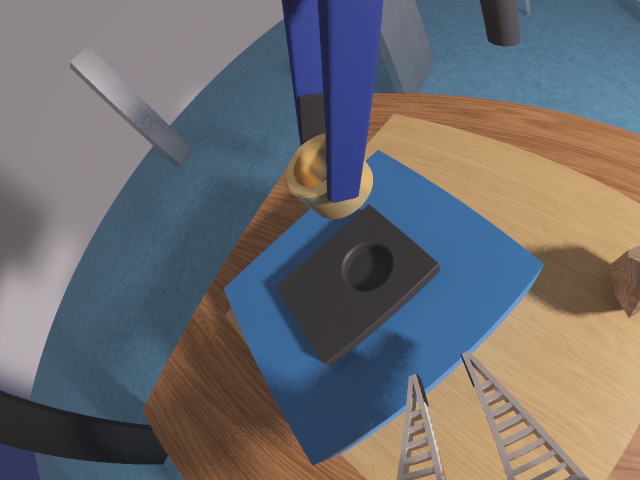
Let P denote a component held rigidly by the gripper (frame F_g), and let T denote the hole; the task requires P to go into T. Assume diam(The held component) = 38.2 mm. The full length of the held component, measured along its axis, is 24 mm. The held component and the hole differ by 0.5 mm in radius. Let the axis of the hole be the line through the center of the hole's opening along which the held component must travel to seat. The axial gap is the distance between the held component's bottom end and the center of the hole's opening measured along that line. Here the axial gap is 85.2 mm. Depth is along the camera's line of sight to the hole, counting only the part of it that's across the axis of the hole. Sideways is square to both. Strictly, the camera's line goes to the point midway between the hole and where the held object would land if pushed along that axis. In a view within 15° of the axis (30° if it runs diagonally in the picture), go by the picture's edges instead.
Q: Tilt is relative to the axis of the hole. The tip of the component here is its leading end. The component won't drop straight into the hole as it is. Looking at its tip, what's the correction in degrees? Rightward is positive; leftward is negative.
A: -7°
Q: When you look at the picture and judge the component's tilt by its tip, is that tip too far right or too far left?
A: The tip is too far right.
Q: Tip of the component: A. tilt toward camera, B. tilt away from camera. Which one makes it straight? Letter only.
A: A
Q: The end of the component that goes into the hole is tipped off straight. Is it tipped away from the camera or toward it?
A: away
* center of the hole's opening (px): (366, 265)
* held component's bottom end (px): (340, 186)
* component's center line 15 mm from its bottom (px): (326, 172)
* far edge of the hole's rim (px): (355, 248)
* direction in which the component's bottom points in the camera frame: [0.51, 0.36, 0.78]
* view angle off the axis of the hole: 31°
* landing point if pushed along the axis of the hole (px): (383, 255)
